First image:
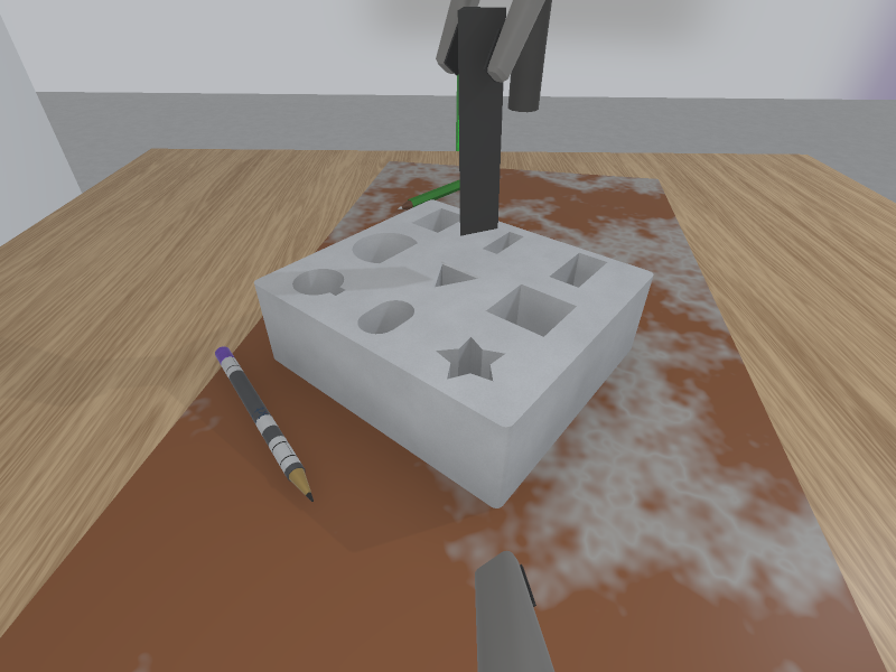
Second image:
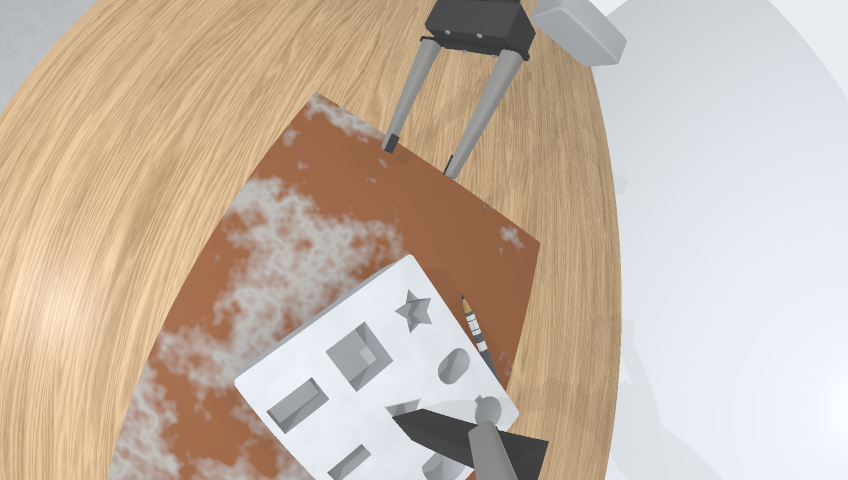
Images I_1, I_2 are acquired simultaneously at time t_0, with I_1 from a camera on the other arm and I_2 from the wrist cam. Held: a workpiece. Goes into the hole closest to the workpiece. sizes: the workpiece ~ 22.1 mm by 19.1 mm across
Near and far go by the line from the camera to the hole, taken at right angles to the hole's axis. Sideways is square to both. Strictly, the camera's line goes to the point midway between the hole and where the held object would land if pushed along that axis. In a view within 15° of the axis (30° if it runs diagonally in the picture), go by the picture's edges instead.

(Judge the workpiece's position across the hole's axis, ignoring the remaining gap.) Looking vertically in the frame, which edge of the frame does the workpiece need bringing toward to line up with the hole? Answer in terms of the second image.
The top edge
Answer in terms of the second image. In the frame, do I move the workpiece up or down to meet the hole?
up
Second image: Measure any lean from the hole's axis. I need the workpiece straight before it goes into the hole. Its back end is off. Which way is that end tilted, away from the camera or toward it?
Away from the camera.
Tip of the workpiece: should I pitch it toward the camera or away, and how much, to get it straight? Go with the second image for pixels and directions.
Away, 2°
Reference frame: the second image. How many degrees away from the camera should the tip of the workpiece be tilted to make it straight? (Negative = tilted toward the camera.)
2°
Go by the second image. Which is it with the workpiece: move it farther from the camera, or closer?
Move it farther from the camera, 11 mm.
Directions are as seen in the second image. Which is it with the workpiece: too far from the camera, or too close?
Too close to the camera, 11 mm.
